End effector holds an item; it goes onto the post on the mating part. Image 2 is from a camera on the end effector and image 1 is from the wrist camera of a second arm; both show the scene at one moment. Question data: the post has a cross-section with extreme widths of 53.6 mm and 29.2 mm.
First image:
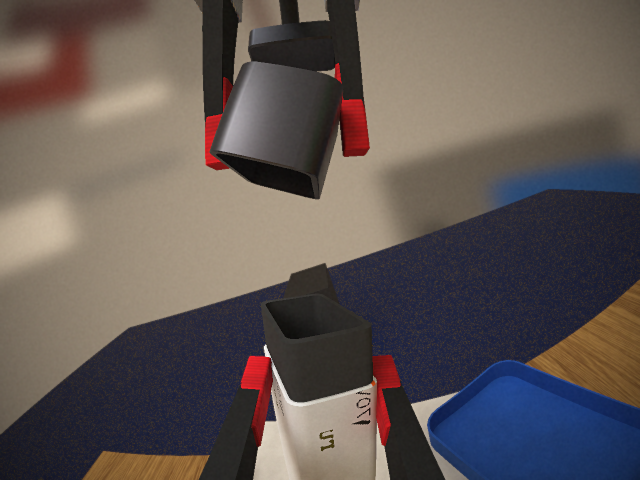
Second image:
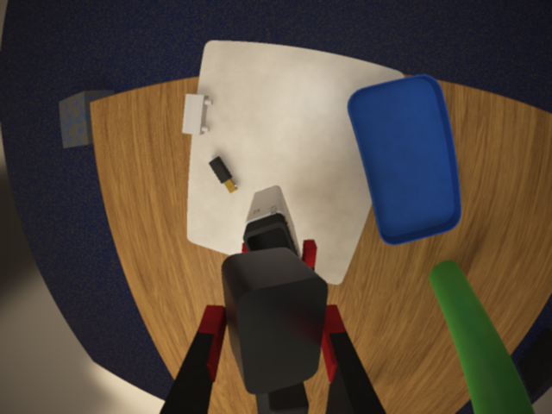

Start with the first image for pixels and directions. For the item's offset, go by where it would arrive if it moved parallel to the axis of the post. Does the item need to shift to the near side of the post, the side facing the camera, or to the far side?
near

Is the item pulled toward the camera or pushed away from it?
pushed

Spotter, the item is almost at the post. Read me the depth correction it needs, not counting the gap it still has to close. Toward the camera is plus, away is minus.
+4 mm

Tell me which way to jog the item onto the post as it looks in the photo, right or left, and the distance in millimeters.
Right, 8 millimeters

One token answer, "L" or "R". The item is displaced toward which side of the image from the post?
L

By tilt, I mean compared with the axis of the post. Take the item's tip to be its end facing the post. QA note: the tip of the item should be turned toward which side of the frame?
Right

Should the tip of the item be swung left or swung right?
It should be swung right.
